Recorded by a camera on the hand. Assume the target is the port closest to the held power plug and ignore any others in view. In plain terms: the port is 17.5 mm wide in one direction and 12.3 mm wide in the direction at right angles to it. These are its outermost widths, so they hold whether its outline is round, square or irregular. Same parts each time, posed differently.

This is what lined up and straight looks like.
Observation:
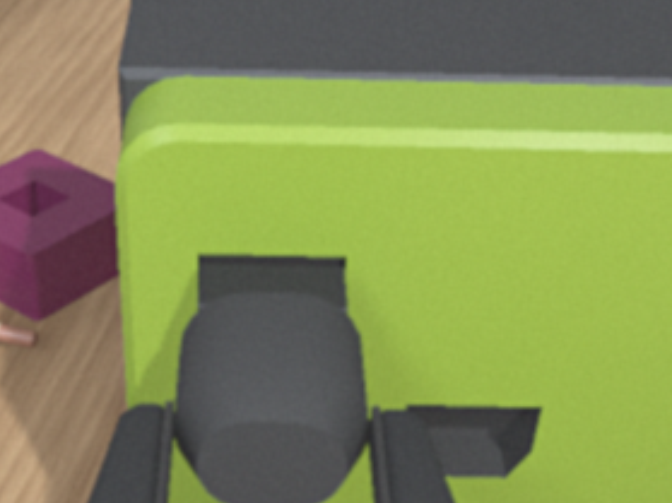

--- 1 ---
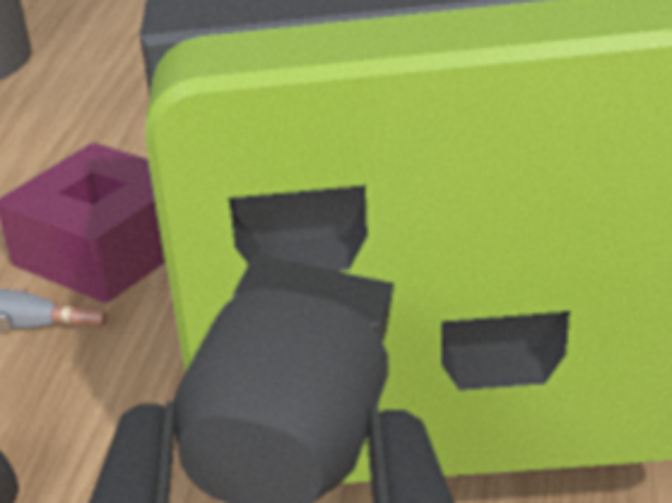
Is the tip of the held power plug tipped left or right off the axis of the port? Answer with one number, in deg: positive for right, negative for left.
16
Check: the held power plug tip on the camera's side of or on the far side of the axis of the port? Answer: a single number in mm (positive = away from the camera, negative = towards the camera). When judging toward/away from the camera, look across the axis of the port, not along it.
-1
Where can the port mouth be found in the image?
[300, 233]
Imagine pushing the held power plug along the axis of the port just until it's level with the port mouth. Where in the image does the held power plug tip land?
[315, 229]
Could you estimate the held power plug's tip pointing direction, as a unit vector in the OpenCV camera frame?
[0.30, -0.66, 0.69]

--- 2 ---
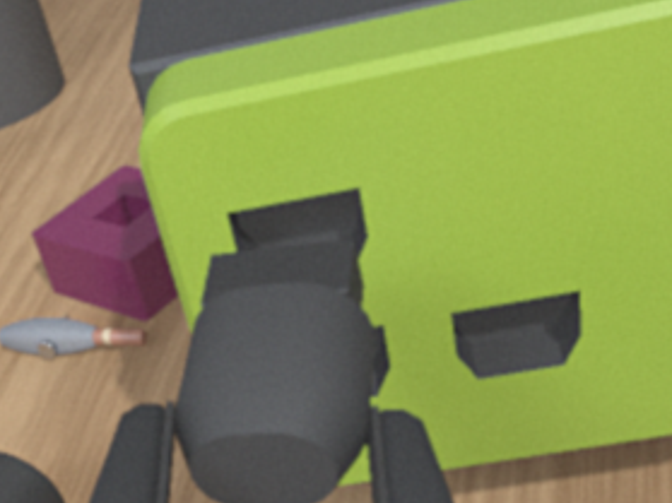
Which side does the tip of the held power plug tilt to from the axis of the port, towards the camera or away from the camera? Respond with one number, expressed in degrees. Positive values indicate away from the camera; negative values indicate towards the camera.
-8
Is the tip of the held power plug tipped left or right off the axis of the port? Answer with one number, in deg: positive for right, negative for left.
7
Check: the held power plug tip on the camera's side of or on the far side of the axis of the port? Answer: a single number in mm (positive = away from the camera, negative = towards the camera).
-6
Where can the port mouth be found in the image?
[301, 241]
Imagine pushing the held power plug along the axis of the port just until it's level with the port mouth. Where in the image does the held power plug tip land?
[289, 200]
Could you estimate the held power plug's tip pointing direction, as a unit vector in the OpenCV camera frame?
[0.13, -0.78, 0.62]
